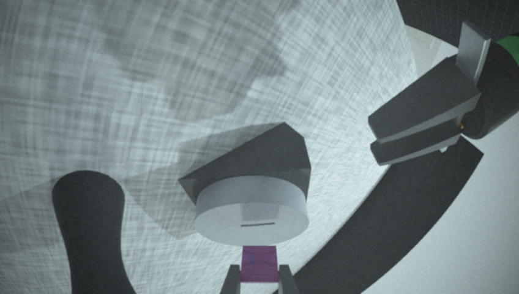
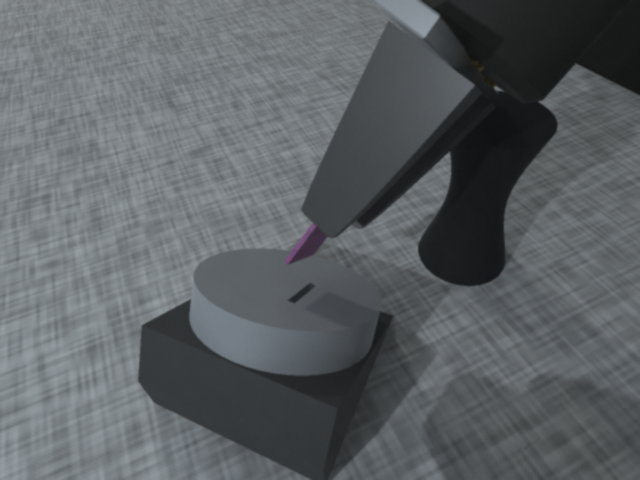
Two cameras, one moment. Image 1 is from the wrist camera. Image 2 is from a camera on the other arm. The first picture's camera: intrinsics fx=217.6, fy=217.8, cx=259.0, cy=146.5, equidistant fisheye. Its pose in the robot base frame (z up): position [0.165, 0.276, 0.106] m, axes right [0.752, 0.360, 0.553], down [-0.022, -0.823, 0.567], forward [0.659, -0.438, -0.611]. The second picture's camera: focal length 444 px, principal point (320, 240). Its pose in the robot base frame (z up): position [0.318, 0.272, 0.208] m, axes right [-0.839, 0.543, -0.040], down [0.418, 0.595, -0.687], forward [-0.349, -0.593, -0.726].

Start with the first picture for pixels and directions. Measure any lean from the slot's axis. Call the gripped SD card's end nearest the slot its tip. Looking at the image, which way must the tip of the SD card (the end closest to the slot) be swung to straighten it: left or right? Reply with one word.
left
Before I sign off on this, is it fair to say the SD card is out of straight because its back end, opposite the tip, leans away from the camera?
No
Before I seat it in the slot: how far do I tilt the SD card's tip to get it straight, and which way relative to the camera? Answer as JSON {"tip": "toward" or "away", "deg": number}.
{"tip": "toward", "deg": 25.5}
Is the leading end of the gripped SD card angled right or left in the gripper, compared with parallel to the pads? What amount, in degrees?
0.0°
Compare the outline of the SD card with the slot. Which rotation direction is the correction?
Counterclockwise
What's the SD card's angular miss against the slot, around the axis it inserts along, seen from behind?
6.5 degrees clockwise
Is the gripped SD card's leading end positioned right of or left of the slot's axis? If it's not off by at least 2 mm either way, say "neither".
neither
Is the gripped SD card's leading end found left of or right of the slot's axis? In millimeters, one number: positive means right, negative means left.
1
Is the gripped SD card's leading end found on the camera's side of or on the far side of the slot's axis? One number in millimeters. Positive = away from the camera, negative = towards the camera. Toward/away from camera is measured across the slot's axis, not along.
4
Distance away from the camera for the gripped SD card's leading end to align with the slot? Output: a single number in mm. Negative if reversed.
-4
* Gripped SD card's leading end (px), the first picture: (259, 246)
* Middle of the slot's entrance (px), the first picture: (257, 224)
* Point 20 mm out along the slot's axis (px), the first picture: (258, 250)
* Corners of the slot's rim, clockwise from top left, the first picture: (239, 225), (274, 222), (275, 224), (240, 226)
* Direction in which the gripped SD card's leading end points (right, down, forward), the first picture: [0.00, -0.36, 0.93]
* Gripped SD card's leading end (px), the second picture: (299, 258)
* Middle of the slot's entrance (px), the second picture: (302, 292)
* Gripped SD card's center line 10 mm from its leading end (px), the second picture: (311, 242)
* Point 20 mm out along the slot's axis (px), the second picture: (310, 252)
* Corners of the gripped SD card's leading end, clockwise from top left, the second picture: (283, 261), (310, 252), (313, 255), (287, 265)
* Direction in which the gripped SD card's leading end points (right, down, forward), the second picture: [-0.55, 0.72, 0.41]
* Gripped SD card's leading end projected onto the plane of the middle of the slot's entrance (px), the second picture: (293, 289)
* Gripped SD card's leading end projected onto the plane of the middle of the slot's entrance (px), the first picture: (258, 227)
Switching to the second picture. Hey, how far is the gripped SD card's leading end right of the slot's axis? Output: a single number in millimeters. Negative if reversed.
-4
